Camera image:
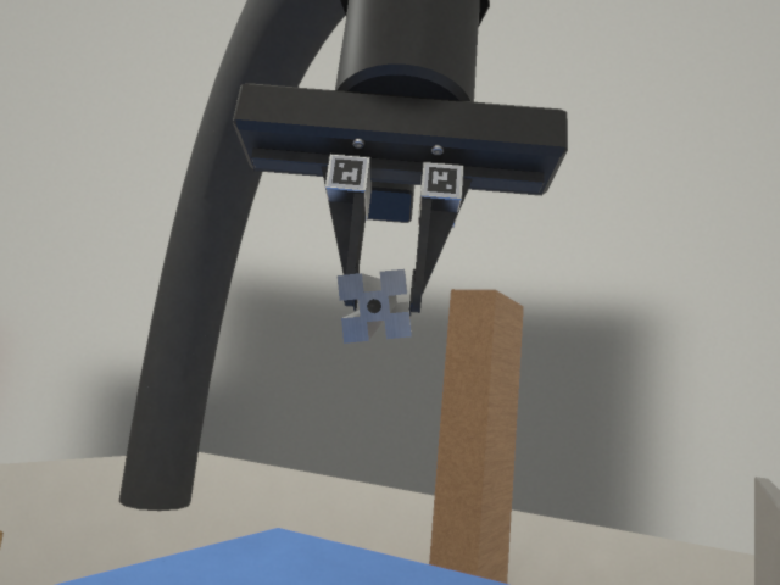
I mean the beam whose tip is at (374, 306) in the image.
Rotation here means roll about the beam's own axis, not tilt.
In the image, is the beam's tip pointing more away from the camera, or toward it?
toward
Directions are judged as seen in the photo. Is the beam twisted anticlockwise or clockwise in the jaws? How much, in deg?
anticlockwise, 11°
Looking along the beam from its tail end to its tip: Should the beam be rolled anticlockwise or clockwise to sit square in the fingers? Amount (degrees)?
anticlockwise, 11°
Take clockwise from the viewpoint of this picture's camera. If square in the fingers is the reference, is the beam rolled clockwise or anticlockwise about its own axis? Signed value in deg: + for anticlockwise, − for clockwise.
11
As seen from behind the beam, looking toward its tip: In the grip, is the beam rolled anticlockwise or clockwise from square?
clockwise
